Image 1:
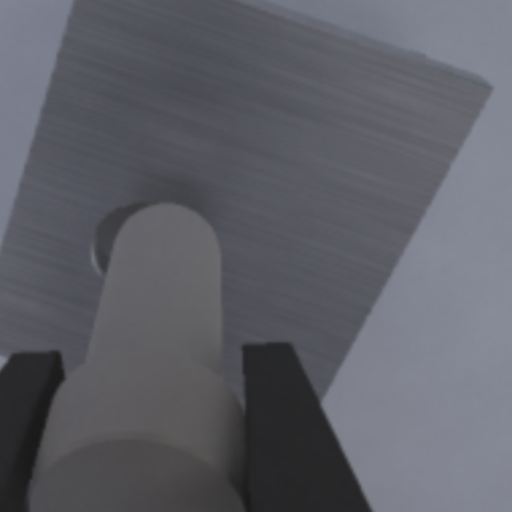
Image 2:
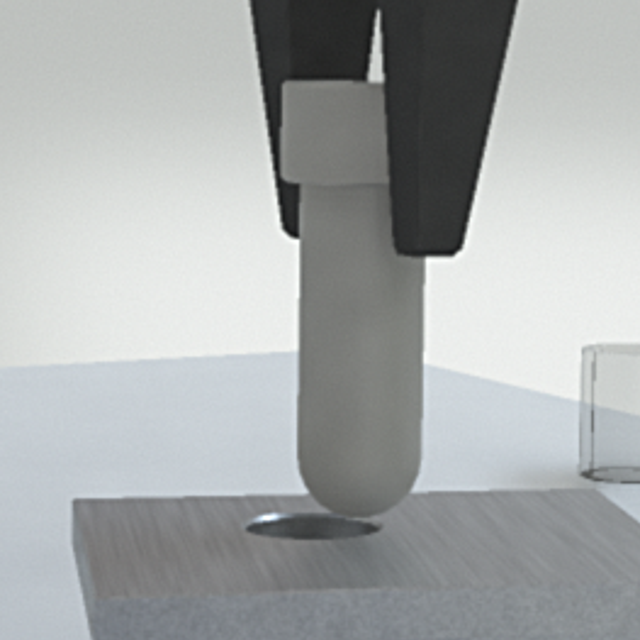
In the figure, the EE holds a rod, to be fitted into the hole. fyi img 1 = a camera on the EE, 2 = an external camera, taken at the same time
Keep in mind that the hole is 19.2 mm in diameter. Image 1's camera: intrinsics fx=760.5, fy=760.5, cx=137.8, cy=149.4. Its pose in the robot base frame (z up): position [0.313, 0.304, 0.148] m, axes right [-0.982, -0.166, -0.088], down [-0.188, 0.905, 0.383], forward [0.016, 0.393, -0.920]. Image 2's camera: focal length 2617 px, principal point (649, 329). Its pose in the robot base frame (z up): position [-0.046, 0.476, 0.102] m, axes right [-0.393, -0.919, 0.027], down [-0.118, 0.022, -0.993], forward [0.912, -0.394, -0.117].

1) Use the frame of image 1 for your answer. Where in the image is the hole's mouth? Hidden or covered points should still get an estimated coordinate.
(146, 252)
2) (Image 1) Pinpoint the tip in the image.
(169, 231)
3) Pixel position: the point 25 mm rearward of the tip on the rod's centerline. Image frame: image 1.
(159, 315)
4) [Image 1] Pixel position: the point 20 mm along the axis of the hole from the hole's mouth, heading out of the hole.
(136, 317)
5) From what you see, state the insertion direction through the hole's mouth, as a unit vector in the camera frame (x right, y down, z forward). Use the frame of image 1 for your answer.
[0.09, -0.38, 0.92]
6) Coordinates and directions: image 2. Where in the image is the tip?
(358, 516)
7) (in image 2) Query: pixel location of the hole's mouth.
(312, 525)
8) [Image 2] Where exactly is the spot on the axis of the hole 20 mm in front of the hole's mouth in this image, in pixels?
(314, 386)
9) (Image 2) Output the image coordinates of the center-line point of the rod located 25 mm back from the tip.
(361, 341)
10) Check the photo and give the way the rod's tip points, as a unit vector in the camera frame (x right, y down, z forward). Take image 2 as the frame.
[-0.03, 0.99, 0.11]
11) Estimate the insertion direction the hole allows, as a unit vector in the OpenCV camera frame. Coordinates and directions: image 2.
[-0.03, 0.99, 0.12]
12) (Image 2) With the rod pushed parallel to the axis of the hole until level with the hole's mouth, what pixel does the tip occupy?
(358, 527)
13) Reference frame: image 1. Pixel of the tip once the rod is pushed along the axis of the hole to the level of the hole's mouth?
(169, 227)
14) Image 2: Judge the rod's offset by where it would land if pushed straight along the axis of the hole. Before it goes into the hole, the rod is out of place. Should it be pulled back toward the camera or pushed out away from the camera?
Pushed out
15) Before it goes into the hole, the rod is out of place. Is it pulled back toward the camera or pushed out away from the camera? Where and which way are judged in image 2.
Pulled back
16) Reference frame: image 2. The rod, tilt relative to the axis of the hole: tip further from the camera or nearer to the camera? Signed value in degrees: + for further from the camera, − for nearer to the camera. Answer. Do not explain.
0
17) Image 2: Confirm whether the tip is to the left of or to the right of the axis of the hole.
right
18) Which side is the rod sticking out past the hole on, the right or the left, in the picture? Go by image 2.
right
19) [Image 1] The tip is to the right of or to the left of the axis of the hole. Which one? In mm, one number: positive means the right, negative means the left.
3.6
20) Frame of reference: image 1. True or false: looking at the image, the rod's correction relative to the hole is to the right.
False
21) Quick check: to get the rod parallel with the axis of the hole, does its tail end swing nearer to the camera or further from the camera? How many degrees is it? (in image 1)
0°
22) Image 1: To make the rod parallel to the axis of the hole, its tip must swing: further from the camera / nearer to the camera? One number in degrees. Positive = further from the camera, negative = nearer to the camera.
0
